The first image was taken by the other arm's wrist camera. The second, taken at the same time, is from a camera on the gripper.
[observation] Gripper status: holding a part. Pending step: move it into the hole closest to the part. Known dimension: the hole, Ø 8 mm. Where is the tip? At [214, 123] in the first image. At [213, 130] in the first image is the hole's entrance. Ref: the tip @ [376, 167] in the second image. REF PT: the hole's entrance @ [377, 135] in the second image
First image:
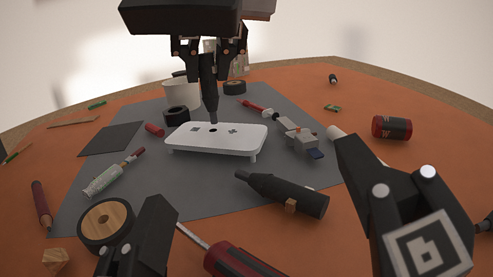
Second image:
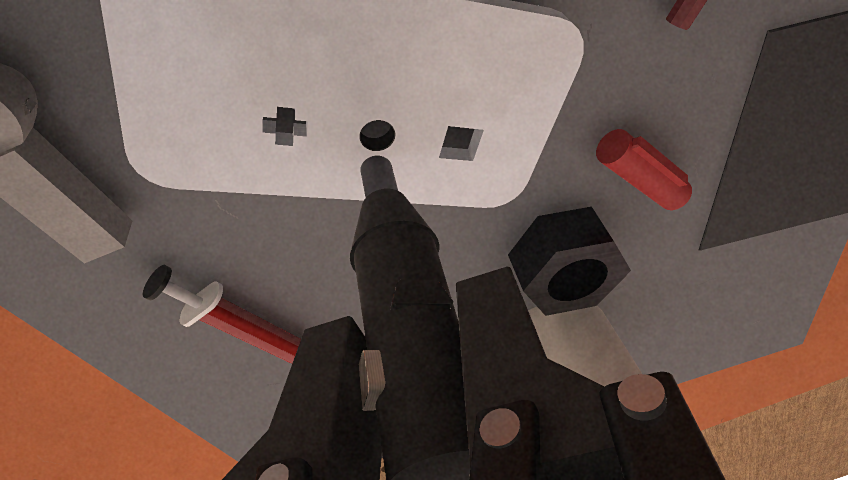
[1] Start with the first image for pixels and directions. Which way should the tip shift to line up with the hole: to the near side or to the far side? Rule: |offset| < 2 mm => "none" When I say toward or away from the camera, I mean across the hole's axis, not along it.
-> Near side
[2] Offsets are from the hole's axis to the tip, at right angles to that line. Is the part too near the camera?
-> No
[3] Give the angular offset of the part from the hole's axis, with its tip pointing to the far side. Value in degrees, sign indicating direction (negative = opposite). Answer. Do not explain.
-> -1.5
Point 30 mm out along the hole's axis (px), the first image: [208, 102]
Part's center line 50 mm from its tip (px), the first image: [207, 75]
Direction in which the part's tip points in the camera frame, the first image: [0.08, 0.88, 0.48]
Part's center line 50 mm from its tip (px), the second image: [416, 348]
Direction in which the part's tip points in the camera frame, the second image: [-0.20, -0.70, 0.69]
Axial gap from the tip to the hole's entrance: 5.8 mm
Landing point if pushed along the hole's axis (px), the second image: [373, 153]
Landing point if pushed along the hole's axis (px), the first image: [215, 128]
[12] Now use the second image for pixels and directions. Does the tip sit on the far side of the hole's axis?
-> Yes
